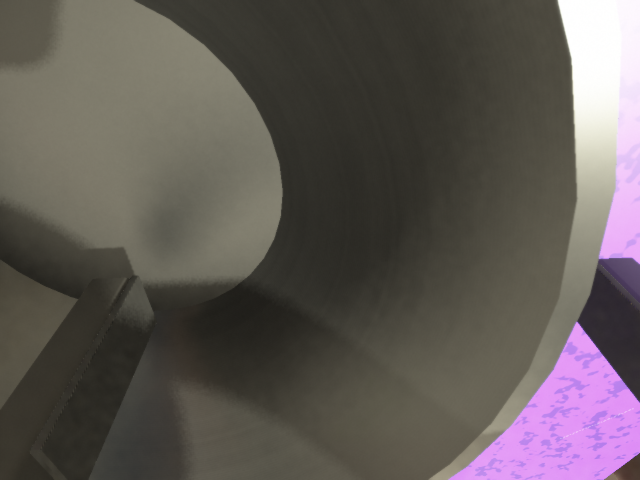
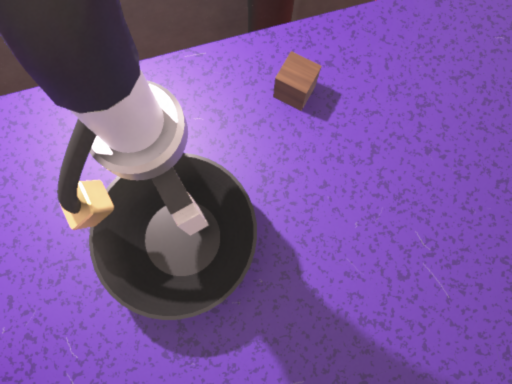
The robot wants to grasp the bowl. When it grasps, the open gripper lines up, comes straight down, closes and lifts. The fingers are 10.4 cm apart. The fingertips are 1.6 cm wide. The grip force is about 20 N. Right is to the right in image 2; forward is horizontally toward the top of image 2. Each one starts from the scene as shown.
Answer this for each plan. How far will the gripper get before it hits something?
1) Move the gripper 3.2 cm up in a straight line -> All the way
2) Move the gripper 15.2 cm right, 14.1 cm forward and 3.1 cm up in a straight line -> About 2.1 cm
